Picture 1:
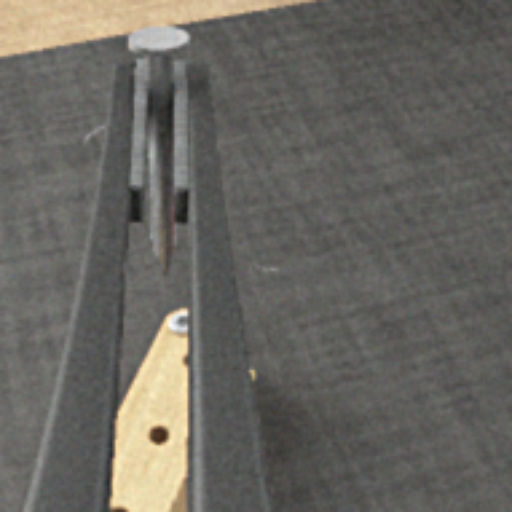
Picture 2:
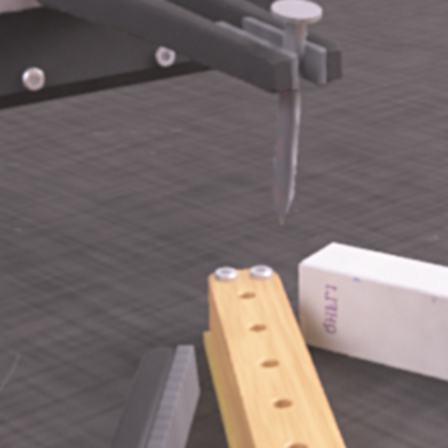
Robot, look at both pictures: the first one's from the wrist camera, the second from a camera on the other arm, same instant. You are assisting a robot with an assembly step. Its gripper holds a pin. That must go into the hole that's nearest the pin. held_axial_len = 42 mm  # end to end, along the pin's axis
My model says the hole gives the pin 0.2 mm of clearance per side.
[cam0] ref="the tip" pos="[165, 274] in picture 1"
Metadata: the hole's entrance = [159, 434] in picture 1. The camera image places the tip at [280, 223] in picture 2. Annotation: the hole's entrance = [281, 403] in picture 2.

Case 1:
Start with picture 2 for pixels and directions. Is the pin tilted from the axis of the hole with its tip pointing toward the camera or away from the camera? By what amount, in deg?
9° away
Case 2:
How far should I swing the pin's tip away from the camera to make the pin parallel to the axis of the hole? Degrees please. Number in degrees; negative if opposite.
-9
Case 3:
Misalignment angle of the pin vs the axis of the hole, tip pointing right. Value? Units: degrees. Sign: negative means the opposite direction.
-4
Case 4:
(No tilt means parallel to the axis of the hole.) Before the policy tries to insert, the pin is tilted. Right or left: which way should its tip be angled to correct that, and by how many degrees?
Right, 4 degrees
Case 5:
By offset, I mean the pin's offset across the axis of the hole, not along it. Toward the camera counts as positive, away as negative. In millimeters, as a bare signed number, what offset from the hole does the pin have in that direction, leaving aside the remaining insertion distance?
4
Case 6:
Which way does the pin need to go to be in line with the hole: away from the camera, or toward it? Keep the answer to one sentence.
It needs to go away from the camera.
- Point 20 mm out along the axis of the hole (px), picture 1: [156, 371]
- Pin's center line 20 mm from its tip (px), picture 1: [162, 170]
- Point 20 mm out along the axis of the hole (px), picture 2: [281, 316]
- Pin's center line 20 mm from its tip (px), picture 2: [287, 127]
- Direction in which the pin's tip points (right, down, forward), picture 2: [-0.08, 0.77, 0.63]
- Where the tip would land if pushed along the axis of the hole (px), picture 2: [281, 412]
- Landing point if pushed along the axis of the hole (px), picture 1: [170, 419]
